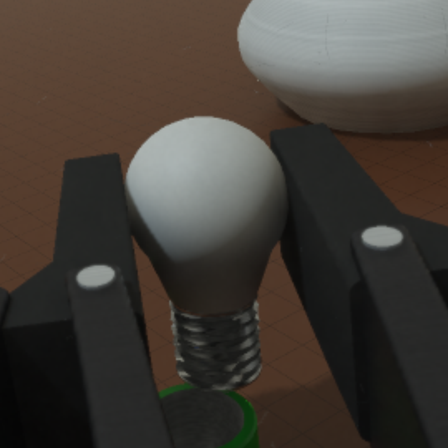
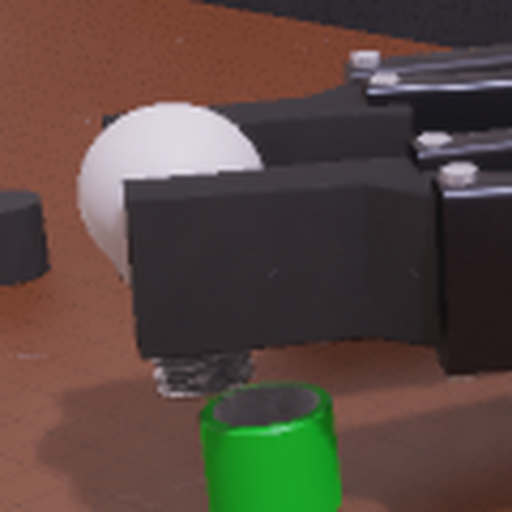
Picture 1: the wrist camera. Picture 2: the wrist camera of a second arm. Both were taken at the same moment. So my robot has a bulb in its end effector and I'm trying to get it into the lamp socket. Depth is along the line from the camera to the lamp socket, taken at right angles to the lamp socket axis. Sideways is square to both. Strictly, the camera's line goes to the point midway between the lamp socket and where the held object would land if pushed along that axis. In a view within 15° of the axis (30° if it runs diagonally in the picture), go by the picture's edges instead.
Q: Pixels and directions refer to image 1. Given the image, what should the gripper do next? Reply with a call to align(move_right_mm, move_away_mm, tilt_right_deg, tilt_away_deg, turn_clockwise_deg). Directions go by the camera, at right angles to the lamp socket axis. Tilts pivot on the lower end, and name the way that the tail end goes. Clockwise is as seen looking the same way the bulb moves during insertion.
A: align(-4.5, -7.8, -1, -3, 0)

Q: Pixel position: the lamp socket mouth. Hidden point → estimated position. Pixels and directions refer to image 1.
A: (195,418)

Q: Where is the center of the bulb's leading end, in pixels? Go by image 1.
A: (218,369)

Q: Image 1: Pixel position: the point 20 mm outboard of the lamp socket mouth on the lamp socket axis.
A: (182,305)

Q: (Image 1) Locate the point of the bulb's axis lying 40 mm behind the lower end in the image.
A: (199,134)

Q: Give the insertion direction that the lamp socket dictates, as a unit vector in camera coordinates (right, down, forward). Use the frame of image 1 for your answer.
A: [0.14, 0.95, 0.28]

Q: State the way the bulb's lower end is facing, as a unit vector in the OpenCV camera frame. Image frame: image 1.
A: [0.12, 0.96, 0.24]

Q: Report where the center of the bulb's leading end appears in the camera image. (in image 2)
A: (206,383)

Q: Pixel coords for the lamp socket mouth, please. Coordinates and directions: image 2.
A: (266,405)

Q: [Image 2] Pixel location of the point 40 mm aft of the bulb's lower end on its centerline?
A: (161,121)

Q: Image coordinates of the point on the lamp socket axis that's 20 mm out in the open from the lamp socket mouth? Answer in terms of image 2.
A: (252,278)

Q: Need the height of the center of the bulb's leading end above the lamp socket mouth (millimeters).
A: 3.0 mm

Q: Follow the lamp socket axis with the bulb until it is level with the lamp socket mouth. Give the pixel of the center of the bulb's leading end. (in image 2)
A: (208,401)

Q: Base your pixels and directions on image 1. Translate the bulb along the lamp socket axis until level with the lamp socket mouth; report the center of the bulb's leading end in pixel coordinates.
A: (220,385)
